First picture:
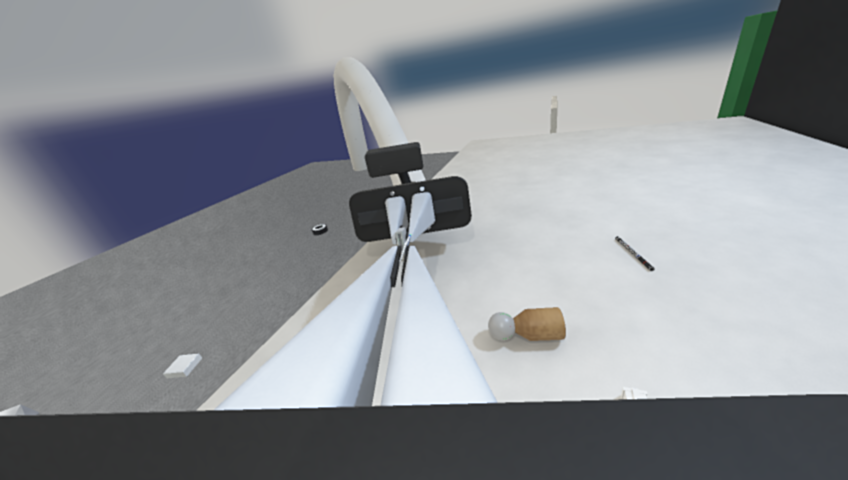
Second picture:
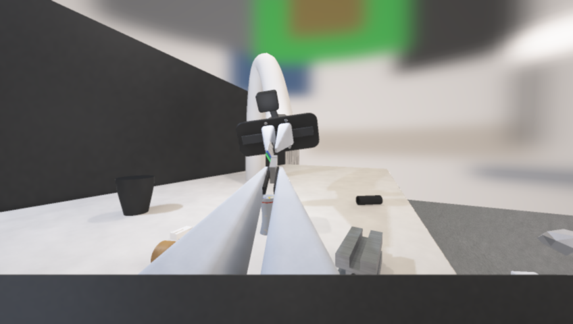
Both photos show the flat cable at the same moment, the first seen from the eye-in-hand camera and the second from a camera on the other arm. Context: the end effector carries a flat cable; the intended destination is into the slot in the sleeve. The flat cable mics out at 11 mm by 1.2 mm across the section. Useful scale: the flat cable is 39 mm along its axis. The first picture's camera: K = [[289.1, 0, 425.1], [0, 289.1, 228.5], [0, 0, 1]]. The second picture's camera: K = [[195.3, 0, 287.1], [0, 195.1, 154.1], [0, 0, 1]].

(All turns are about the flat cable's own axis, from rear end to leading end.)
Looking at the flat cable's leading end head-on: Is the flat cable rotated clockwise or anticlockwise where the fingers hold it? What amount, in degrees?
anticlockwise, 19.1°
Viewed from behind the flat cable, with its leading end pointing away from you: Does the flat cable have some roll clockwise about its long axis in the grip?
yes
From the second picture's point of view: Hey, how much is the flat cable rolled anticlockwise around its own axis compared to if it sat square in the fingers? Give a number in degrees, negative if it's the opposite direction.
+19.1
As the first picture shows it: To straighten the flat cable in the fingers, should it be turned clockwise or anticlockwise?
anticlockwise
